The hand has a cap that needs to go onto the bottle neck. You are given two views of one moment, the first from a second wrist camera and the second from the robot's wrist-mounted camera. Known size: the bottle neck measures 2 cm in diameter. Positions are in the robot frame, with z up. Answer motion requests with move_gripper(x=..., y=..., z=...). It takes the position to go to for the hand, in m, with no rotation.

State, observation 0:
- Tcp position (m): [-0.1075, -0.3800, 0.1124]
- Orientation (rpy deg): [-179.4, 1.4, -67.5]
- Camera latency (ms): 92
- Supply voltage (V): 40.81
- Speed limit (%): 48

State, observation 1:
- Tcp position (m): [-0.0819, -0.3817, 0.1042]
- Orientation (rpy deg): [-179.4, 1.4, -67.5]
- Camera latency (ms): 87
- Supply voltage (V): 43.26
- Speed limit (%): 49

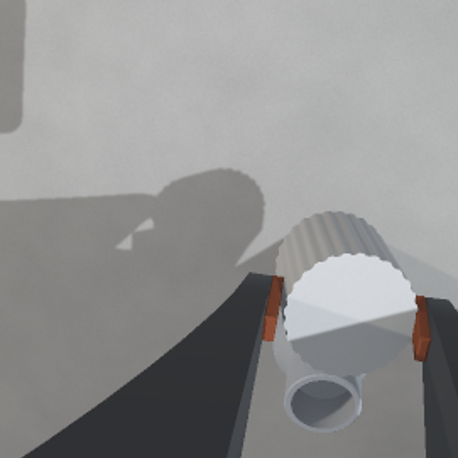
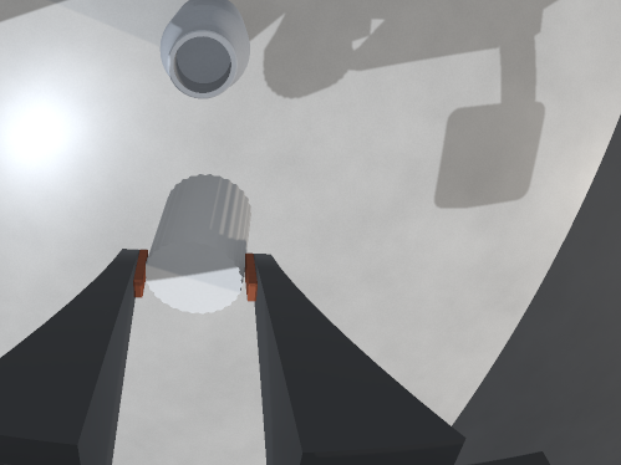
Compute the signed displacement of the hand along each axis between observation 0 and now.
[0.0256, -0.0017, -0.0082]
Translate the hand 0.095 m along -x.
move_gripper(x=-0.1769, y=-0.3817, z=0.1042)
